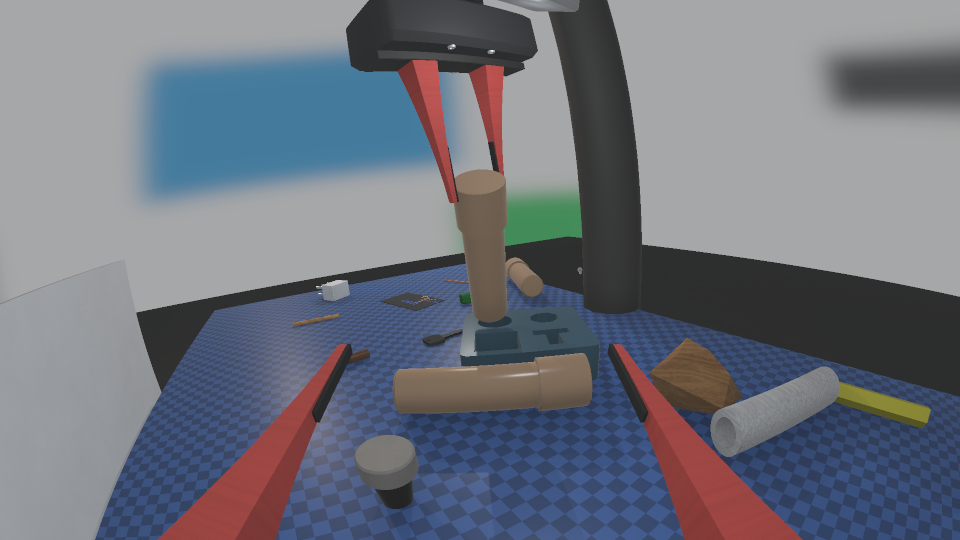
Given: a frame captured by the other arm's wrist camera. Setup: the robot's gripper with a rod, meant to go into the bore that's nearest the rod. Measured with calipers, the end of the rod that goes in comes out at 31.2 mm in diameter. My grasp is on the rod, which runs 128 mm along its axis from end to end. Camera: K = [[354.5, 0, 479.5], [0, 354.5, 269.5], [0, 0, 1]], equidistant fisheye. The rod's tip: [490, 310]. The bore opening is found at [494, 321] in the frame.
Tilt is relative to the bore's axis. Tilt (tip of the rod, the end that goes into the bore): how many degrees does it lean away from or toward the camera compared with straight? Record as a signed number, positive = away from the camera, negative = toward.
29°
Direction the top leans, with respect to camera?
Toward the camera.
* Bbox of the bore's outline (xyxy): [477, 315, 512, 327]
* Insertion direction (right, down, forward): [0.07, 0.98, 0.21]
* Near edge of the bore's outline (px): [495, 327]
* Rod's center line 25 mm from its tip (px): [488, 290]
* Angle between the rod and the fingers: 26 degrees
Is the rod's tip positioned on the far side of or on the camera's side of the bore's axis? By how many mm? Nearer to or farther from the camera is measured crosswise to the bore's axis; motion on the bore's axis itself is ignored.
Hard to tell from this view: probably between 6.0 mm to the camera's side and 5.0 mm to the far side. A closer look or another angle would help.
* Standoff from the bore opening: 11.3 mm
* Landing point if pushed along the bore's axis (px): [490, 322]
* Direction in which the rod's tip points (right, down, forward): [0.08, 0.75, 0.66]
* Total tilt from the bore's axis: 29 degrees
